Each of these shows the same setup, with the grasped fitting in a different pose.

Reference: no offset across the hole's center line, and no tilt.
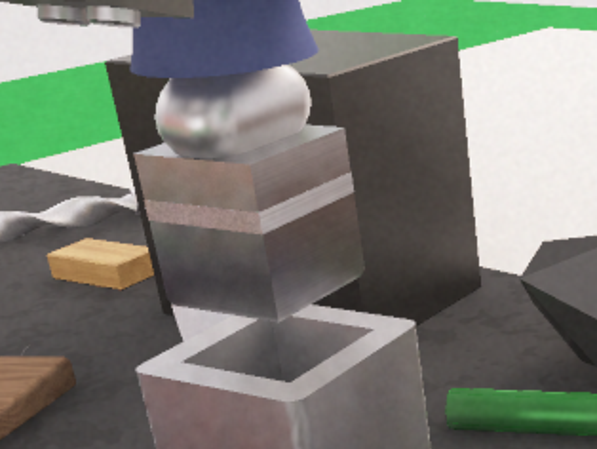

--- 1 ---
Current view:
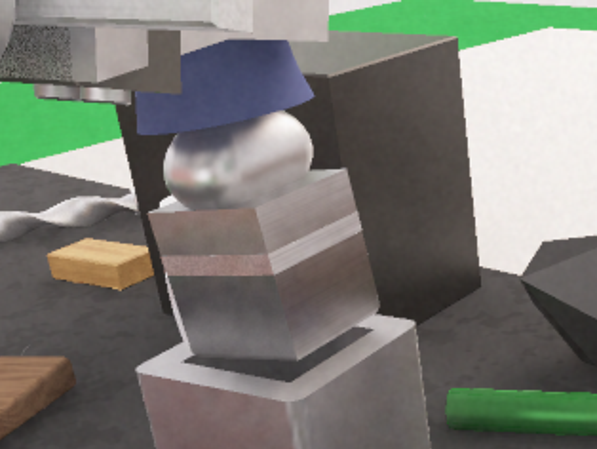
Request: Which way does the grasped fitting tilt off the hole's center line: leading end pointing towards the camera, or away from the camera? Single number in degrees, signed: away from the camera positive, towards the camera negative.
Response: -5
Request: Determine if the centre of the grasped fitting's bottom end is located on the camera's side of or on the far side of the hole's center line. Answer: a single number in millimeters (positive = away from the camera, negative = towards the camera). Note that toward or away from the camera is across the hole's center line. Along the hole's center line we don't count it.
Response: 1
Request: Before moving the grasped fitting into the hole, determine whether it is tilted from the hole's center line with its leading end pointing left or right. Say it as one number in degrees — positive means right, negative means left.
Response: 5
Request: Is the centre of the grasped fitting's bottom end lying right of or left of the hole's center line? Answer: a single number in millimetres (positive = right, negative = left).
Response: 2
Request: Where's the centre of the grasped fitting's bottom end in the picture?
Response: (289, 334)
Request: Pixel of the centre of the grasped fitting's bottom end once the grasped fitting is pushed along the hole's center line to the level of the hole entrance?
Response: (290, 342)

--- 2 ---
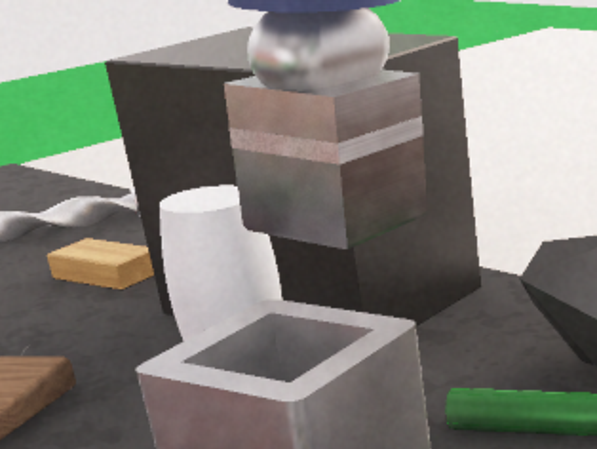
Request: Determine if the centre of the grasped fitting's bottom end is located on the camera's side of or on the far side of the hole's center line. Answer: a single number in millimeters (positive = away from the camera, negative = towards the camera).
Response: 16
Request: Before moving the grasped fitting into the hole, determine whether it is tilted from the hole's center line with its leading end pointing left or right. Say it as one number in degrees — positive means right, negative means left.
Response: -3
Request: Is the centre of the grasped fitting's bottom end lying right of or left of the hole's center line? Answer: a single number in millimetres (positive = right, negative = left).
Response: 14
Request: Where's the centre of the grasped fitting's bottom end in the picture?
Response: (337, 223)
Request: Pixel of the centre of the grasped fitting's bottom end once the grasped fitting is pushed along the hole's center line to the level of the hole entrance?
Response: (349, 304)

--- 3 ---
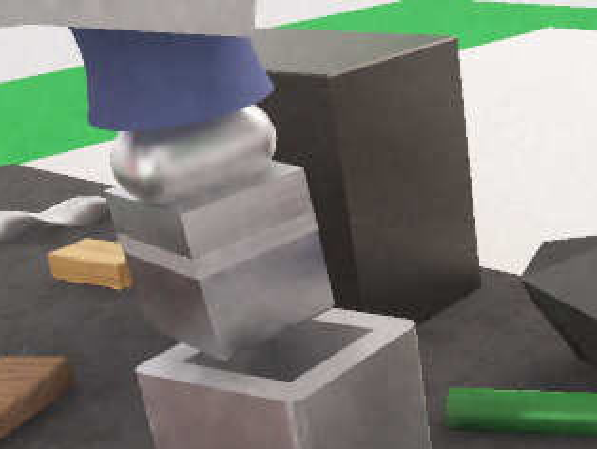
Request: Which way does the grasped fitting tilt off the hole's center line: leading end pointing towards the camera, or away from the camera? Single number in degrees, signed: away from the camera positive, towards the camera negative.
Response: 3
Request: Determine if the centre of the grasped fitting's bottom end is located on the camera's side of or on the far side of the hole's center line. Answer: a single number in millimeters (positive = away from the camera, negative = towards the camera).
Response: 5
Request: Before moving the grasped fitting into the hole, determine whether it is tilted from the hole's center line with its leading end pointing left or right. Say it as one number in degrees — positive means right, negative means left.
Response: 4
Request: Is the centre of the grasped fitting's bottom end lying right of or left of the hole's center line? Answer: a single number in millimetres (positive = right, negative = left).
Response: -6
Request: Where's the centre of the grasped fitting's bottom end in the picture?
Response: (242, 319)
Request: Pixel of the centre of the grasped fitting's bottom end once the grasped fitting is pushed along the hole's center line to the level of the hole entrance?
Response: (246, 340)

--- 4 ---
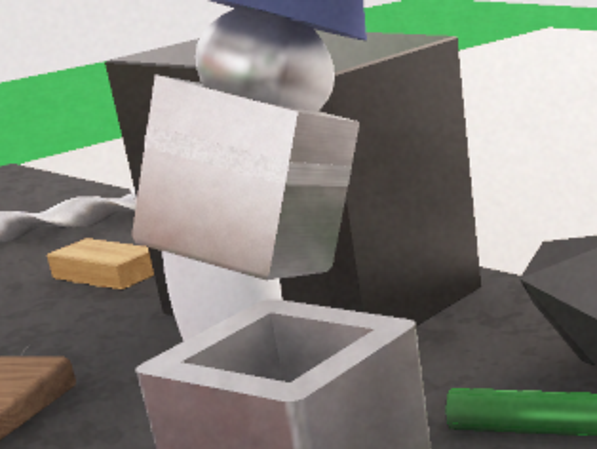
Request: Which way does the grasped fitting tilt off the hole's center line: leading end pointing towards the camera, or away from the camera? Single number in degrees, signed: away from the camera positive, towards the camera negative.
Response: -8
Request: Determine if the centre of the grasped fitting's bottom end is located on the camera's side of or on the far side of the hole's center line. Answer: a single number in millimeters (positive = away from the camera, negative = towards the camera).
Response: -5
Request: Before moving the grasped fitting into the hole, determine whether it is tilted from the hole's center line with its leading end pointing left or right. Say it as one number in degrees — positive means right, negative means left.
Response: -20
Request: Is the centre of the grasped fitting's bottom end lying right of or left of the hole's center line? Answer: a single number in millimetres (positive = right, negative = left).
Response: -5
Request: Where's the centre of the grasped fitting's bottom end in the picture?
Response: (235, 258)
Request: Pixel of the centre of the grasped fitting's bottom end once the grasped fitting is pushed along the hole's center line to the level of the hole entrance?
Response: (255, 360)
